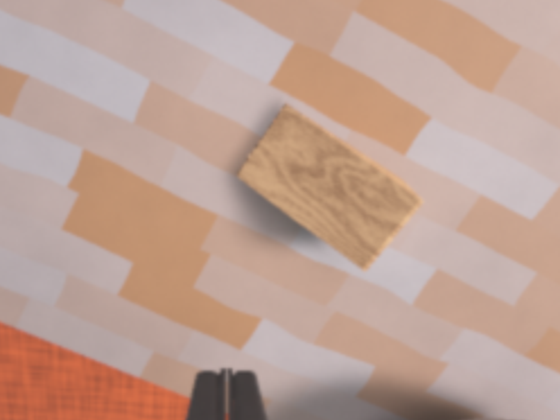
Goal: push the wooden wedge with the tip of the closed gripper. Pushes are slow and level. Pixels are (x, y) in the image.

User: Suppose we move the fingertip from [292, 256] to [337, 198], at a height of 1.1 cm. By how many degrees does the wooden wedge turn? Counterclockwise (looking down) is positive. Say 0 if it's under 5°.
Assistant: 0
